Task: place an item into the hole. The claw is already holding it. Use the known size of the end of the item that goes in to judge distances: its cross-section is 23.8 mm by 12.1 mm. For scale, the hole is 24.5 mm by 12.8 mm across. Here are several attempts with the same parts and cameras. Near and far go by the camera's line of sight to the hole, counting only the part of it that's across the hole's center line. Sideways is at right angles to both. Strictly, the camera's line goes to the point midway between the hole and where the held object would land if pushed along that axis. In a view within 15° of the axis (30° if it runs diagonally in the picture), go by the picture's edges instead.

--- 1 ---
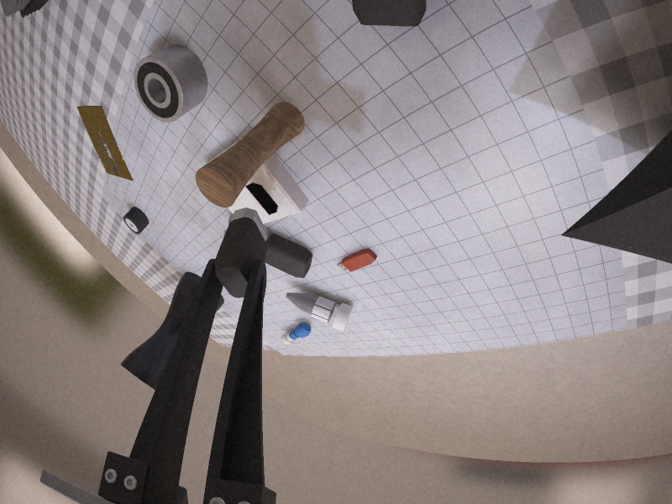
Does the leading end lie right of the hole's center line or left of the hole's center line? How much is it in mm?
right, 4.8 mm
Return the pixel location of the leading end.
[252, 223]
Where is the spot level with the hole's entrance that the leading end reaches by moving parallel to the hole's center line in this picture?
[271, 200]
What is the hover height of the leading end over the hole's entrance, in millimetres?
21.4 mm

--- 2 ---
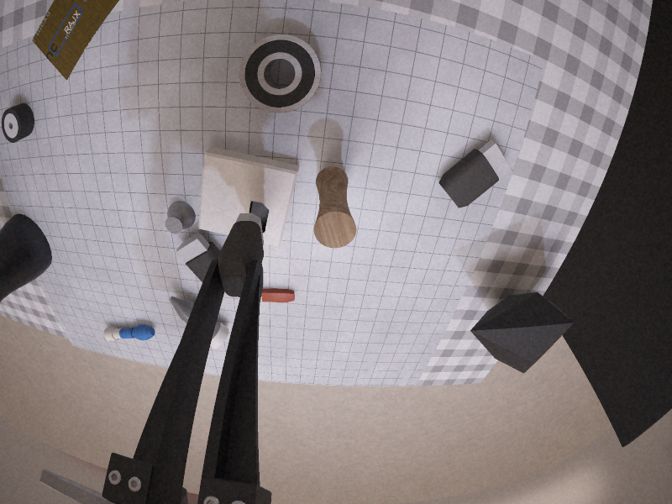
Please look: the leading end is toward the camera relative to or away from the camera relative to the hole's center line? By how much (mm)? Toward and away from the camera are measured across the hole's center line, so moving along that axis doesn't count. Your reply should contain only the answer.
toward, 4.3 mm
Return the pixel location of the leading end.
[252, 230]
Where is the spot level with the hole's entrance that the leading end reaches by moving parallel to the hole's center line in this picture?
[258, 213]
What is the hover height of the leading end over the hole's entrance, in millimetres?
21.9 mm

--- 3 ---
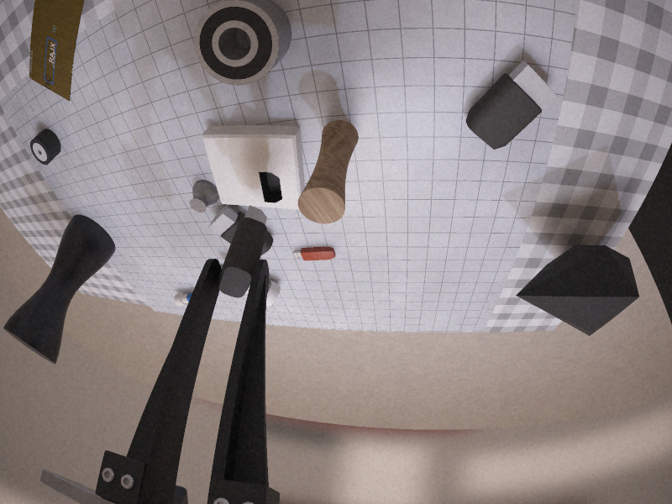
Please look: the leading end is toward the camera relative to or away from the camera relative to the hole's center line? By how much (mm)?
away, 5.0 mm
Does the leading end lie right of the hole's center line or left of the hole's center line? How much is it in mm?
left, 1.3 mm
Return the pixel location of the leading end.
[252, 223]
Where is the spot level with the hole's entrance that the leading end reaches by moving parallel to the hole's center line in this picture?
[267, 192]
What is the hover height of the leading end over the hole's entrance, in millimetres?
28.8 mm

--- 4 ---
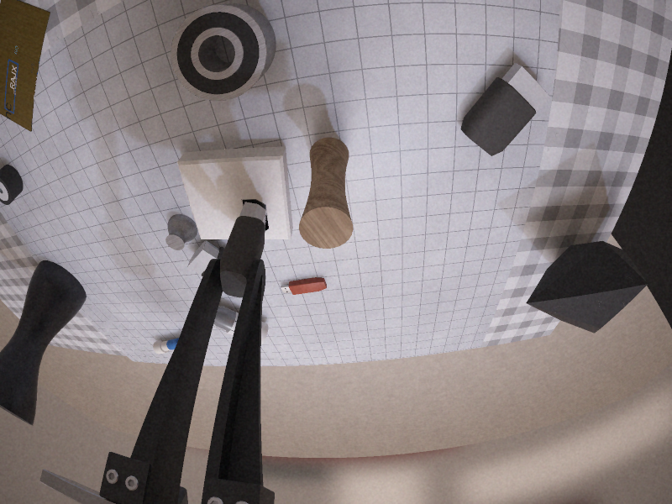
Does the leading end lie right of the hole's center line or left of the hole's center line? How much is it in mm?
left, 0.2 mm
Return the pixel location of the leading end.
[255, 218]
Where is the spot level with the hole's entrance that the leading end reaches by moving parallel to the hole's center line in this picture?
[256, 217]
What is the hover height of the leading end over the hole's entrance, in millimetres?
1.6 mm

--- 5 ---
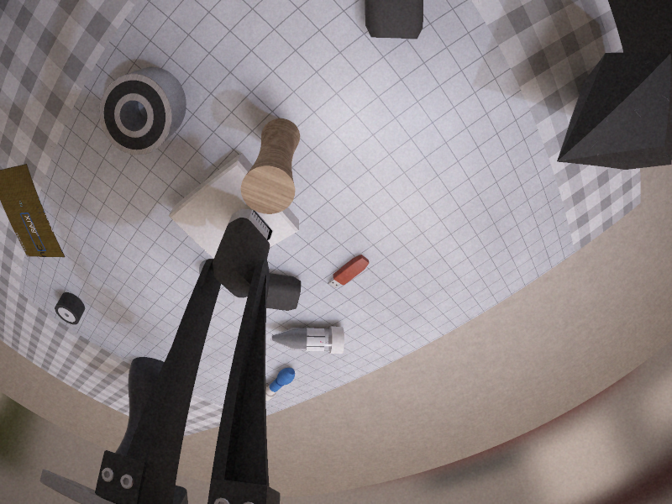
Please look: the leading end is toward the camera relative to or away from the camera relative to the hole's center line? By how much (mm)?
toward, 2.8 mm
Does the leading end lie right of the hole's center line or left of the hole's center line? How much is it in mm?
left, 1.9 mm
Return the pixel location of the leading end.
[252, 223]
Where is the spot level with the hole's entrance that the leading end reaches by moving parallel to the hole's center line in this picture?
[253, 221]
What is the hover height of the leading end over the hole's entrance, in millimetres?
2.0 mm

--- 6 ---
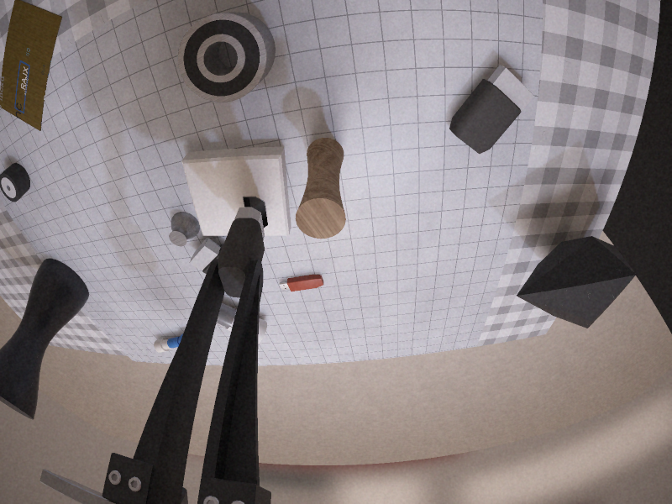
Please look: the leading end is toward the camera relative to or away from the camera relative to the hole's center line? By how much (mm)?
0.0 mm
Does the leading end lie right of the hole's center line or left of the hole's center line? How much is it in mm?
0.0 mm
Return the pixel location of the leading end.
[252, 223]
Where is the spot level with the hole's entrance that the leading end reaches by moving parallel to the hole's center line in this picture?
[256, 213]
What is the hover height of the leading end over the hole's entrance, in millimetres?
9.9 mm

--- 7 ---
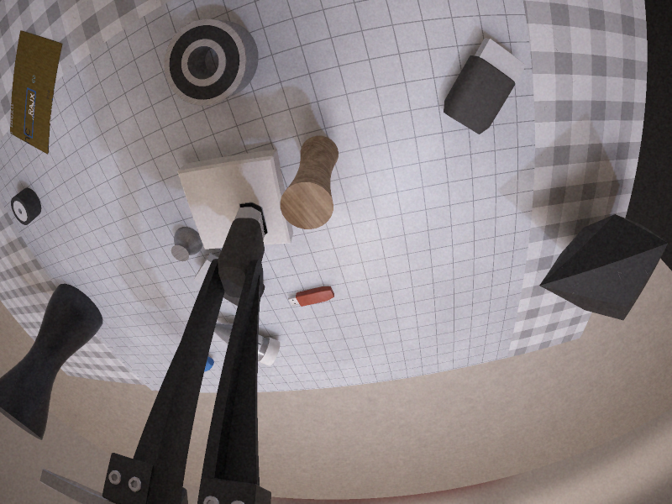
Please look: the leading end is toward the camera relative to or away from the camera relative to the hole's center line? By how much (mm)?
toward, 0.1 mm
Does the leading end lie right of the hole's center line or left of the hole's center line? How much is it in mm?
left, 0.2 mm
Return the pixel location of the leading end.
[252, 223]
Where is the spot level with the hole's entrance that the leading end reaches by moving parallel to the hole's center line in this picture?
[254, 221]
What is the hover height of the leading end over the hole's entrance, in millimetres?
3.2 mm

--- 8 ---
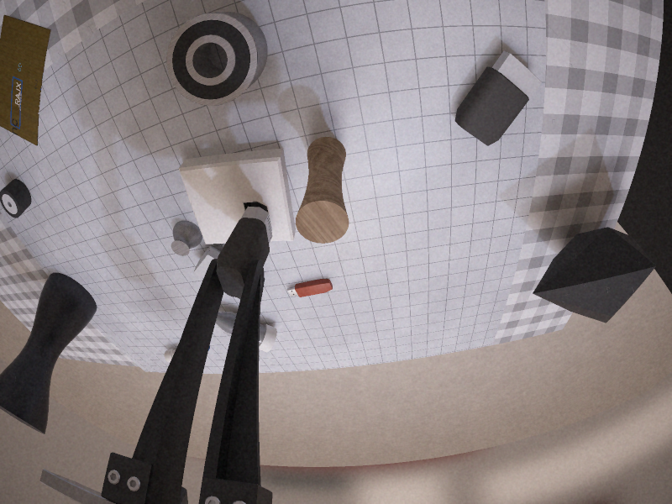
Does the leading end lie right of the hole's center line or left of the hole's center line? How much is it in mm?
right, 2.3 mm
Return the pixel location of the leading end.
[261, 223]
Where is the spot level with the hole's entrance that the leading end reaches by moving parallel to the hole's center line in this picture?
[262, 220]
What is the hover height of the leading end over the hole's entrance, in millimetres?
3.1 mm
